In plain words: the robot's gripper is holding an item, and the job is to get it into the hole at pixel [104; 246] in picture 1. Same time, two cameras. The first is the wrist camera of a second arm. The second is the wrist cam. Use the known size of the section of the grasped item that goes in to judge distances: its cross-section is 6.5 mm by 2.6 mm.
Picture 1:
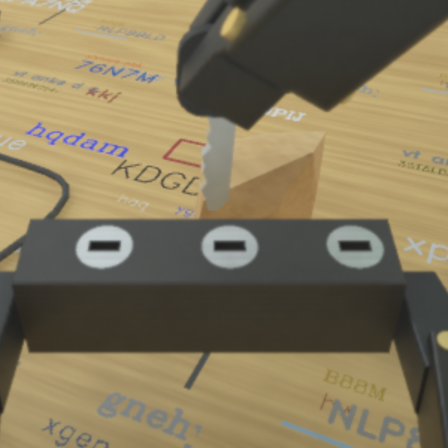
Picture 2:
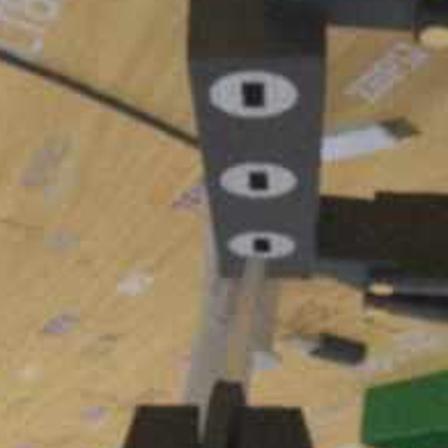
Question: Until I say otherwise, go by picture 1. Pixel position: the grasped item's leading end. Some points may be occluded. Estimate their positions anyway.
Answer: (211, 207)
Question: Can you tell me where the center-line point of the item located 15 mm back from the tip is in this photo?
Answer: (217, 147)
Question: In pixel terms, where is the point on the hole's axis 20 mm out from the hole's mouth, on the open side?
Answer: (95, 179)
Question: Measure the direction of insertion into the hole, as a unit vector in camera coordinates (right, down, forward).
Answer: [0.00, 0.81, 0.59]
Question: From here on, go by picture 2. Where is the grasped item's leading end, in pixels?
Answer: (257, 257)
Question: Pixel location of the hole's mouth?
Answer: (261, 245)
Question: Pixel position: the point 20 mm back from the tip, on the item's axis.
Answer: (236, 373)
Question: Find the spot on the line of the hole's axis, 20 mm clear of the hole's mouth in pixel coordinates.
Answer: (260, 347)
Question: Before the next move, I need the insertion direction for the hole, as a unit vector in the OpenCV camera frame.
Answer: [0.03, -0.88, 0.47]
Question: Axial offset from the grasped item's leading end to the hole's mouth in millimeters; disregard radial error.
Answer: 12.2 mm
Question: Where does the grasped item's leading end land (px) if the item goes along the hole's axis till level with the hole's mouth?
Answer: (258, 190)
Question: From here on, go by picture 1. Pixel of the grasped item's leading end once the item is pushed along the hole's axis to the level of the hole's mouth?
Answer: (211, 246)
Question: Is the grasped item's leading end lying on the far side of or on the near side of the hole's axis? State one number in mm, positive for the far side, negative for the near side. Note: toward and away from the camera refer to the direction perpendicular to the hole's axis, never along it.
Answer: -2.6
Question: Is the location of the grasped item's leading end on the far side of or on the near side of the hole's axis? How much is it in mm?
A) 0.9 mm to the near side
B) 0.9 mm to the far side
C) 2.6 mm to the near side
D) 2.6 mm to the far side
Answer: C
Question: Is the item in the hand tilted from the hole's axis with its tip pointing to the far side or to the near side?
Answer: near side
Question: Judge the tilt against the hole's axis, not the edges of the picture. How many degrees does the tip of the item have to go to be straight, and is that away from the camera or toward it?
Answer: 8°, away from the camera
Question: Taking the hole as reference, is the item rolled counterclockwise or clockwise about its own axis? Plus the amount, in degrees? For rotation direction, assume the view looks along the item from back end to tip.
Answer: counterclockwise, 4°
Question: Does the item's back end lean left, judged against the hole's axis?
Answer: no
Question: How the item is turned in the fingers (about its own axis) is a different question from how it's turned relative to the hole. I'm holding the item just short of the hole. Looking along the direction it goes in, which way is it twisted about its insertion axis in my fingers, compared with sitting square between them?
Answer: Counterclockwise
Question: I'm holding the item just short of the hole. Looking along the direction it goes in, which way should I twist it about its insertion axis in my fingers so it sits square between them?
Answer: Clockwise
